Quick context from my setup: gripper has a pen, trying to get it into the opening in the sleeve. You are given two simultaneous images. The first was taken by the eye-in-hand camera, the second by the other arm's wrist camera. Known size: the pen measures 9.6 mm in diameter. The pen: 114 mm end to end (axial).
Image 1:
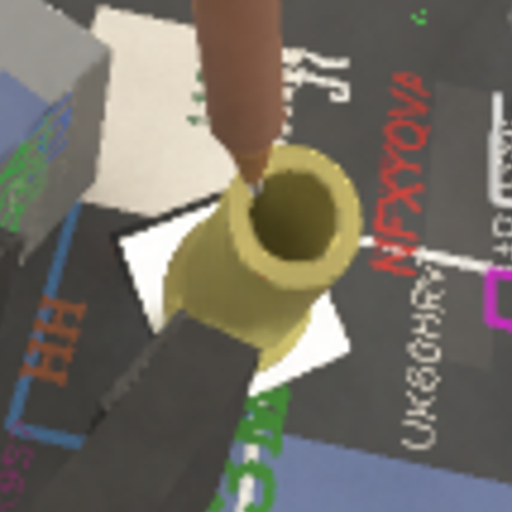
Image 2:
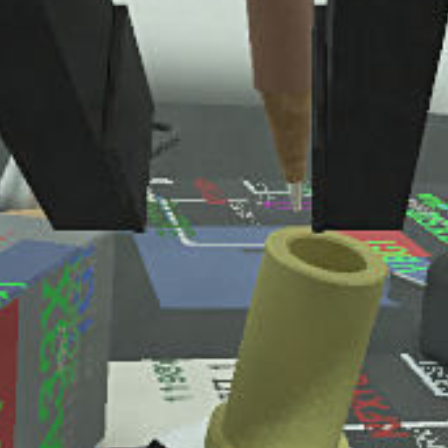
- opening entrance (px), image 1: [294, 214]
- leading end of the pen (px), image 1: [254, 193]
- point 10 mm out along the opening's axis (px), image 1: [313, 188]
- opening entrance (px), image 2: [328, 252]
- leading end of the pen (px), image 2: [297, 210]
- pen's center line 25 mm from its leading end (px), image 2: [283, 45]
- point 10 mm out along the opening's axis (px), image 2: [344, 193]
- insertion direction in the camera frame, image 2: [-0.23, 0.92, 0.30]
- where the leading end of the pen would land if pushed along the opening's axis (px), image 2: [286, 251]
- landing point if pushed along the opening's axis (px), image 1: [243, 211]
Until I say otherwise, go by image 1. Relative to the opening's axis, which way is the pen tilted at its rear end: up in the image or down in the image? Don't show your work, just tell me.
up
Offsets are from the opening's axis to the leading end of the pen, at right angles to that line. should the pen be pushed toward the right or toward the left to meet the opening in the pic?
toward the right
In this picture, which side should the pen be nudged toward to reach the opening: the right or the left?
It should be nudged toward the right.
